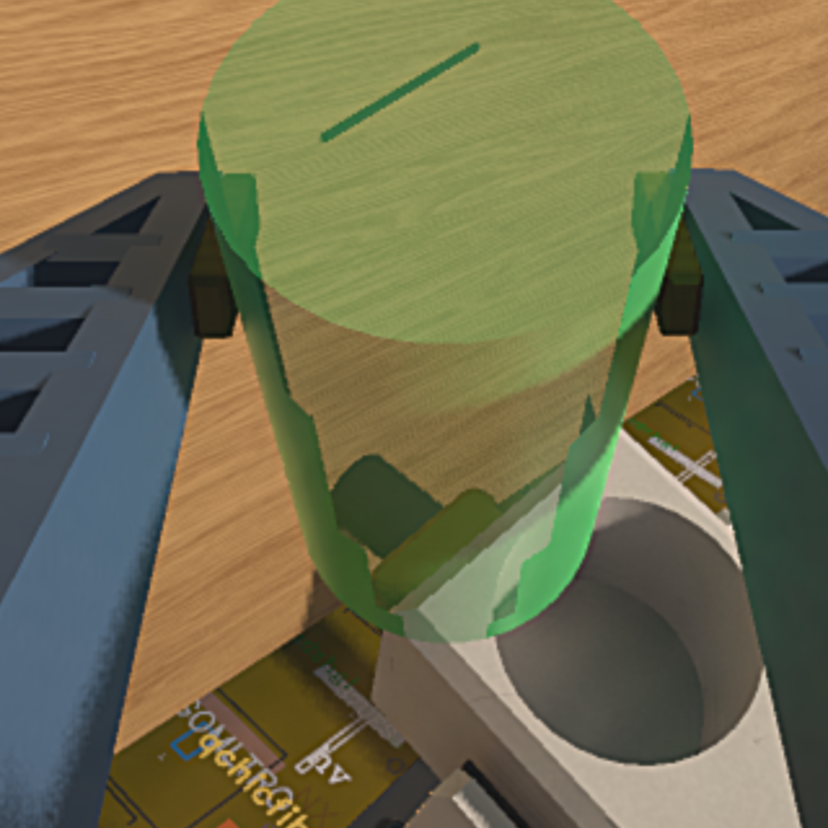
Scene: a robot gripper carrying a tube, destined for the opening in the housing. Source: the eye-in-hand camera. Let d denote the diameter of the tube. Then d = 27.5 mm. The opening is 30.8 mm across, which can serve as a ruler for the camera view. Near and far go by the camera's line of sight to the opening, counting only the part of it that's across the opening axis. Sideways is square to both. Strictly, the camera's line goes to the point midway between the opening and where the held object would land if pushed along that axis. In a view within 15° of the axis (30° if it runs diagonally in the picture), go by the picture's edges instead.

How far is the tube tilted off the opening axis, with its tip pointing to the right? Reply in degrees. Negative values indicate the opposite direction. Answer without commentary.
4
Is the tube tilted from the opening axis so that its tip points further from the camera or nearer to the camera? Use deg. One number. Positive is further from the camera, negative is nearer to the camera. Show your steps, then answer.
If it were straight, the tube would be seen about 27° from end-on
It's seen about 21° from end-on
Its rear end leans 27 - 21 = 6° nearer to the camera, so its tip points further from the camera
=> 6
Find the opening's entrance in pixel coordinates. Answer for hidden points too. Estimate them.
(629,622)
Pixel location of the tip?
(446,499)
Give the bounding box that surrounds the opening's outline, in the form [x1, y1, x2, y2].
[494, 497, 764, 765]
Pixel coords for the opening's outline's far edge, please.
(670,510)
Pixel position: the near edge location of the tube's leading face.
(390,618)
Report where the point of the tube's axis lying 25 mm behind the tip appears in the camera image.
(446,378)
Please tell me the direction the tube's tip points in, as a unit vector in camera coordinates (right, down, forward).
[0.00, 0.52, 0.85]
